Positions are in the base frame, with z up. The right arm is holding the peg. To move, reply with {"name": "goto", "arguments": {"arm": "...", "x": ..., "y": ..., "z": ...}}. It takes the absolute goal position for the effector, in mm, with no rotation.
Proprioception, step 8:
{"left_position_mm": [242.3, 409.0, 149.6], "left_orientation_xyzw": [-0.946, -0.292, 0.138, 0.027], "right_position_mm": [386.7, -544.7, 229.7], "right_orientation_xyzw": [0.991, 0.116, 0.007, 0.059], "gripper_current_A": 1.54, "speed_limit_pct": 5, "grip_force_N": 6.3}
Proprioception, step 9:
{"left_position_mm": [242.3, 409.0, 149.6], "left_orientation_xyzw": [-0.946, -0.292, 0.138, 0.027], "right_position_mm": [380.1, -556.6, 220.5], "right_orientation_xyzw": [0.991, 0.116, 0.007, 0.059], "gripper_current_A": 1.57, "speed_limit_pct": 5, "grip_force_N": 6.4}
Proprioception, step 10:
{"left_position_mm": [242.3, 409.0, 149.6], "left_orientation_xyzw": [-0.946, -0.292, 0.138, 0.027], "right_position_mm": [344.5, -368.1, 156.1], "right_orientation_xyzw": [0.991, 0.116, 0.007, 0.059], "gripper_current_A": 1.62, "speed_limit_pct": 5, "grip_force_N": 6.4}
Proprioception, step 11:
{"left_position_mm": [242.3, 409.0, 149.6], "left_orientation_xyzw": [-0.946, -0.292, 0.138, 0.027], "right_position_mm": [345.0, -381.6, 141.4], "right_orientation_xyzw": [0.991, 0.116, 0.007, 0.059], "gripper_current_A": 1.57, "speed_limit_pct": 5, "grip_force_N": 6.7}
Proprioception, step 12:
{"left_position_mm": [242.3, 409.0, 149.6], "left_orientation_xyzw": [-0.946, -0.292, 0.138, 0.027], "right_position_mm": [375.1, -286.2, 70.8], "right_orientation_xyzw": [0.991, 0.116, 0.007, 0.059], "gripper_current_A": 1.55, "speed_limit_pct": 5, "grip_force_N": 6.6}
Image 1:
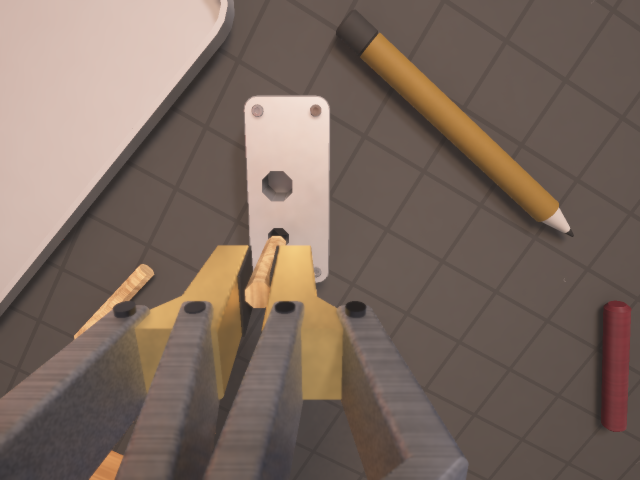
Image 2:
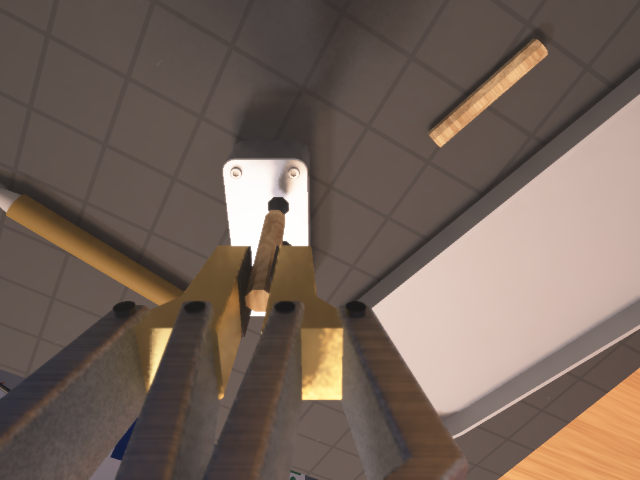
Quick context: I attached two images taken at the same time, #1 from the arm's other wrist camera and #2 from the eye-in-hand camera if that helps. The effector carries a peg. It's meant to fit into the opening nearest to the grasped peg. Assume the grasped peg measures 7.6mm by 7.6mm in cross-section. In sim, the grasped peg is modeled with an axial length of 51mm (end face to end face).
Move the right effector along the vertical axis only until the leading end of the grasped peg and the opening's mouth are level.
{"name": "goto", "arguments": {"arm": "right", "x": 375.1, "y": -286.2, "z": 59.8}}
